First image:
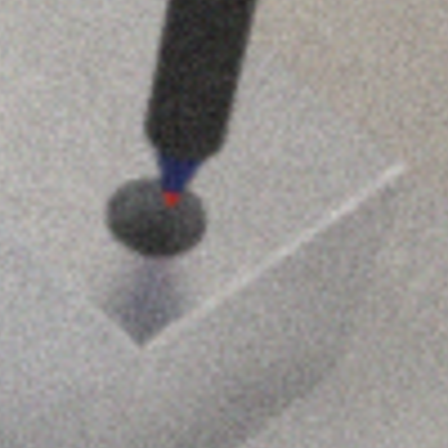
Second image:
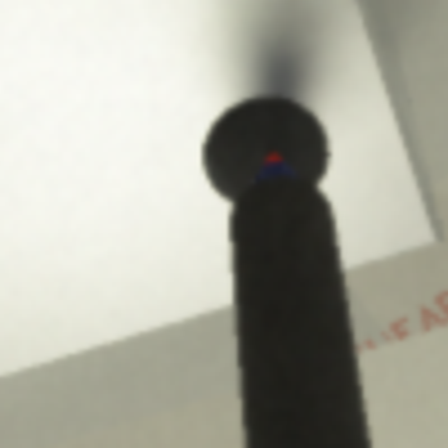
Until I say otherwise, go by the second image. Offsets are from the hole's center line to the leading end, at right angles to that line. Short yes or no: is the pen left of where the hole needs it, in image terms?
No
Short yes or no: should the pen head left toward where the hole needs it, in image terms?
Yes
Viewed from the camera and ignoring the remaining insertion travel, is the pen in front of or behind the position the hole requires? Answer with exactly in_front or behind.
in_front
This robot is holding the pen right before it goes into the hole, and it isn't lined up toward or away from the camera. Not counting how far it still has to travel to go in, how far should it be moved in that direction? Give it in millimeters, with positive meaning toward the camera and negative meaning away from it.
-0.9 mm
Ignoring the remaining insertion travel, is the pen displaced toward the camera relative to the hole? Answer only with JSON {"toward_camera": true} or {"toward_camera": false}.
{"toward_camera": true}
